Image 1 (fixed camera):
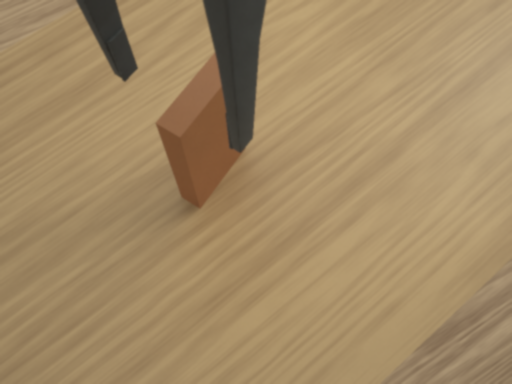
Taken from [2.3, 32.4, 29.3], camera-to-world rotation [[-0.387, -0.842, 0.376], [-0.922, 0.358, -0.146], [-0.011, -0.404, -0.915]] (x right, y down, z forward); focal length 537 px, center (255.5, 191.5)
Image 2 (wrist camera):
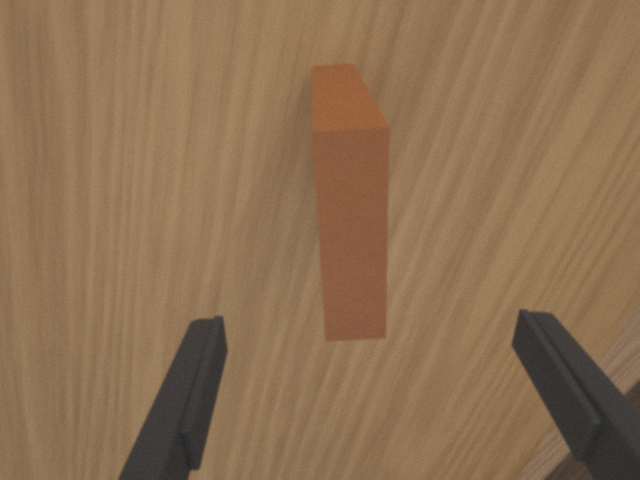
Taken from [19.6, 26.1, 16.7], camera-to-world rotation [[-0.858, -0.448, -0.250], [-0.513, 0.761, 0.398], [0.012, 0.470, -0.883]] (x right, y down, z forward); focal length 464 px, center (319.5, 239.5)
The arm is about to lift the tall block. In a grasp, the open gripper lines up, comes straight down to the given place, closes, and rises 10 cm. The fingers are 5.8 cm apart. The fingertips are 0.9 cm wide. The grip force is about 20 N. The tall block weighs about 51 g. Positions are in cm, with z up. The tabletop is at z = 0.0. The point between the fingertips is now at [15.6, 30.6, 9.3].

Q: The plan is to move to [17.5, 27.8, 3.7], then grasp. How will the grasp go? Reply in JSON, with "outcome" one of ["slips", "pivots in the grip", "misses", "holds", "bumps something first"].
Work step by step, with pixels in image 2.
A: Open fingertips: [239, 100] and [452, 96]
Their height above the table: 3.7 cm
Way in: clear.
The fingers overlap it by 4.7 cm from their tips.
Width at the pads: 1.3 cm
Once gripped, the pads press on it head-on.
Weight: about 51 g
Center of mass: [342, 175], 2.2 cm horizontally from the middle of where it's gripped
The pads can hold that.
Answer: {"outcome": "holds"}

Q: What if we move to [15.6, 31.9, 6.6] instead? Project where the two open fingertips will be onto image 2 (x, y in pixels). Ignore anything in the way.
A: [223, 296] and [443, 292]

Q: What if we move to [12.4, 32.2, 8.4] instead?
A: [318, 403] and [551, 398]

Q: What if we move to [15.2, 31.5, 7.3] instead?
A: [237, 308] and [470, 303]
